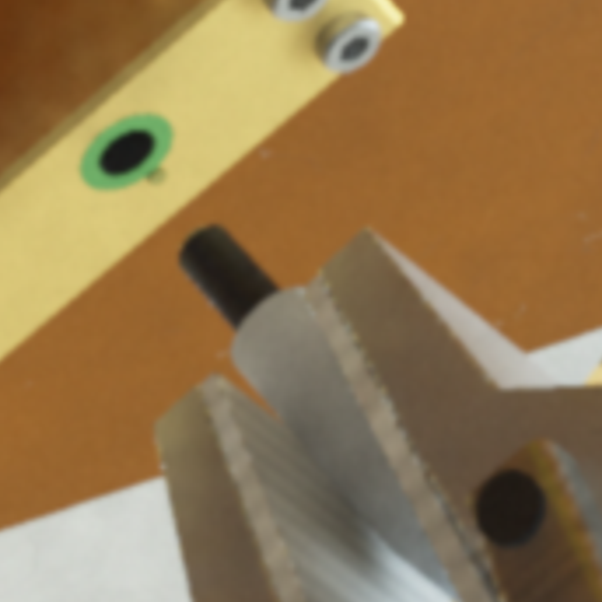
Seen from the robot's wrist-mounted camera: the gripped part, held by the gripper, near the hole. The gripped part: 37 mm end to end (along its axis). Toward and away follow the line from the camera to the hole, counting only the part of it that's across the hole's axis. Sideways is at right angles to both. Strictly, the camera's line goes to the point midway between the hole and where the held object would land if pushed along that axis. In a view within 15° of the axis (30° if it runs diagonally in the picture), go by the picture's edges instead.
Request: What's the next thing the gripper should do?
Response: Swing the gripped part's rear end 6.8 deg left and 2.3 deg away from the camera, pivoting on its leading end. Move the gripped part 0.8 mm left and 2.3 mm towards the camera. Then push it straight in.
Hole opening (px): (126, 152)
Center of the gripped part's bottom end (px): (197, 242)
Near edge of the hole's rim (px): (116, 136)
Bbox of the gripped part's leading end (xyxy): [180, 225, 215, 259]
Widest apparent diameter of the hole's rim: 64 px
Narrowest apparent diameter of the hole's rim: 38 px
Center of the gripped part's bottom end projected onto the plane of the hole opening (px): (141, 160)
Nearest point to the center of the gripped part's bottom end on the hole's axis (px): (182, 235)
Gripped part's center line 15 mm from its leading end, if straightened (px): (292, 381)
